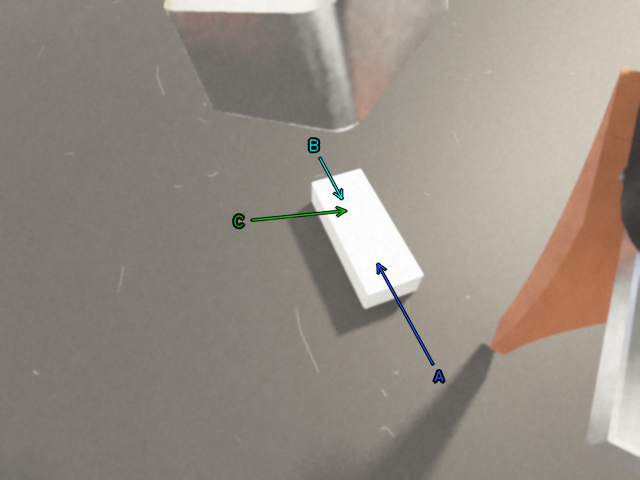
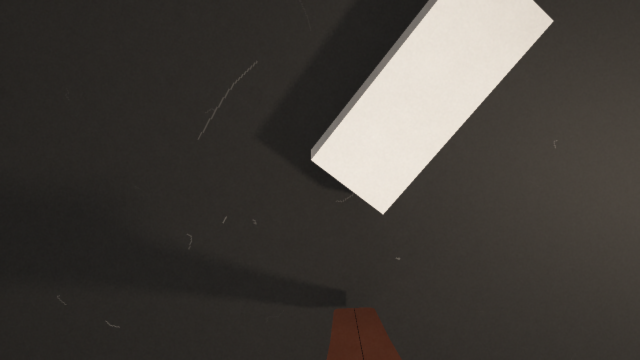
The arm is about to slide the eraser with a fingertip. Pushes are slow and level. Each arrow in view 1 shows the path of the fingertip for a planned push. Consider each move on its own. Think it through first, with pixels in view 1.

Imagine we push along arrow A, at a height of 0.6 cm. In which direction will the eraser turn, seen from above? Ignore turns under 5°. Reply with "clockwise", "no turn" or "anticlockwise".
Center of mass: (362, 234)
Path: (432, 364) to (378, 264)
The line of the push goes through the center of mass.
That leaves almost no lever to turn it.
Answer: no turn

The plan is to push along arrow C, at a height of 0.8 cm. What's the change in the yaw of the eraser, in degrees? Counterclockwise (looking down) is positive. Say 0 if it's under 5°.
Center of mass: (362, 234)
Path: (252, 220) to (345, 210)
Looking along the push, its line passes 1.3 cm left of the center of mass.
Pushing on the left turns it clockwise.
Answer: -23
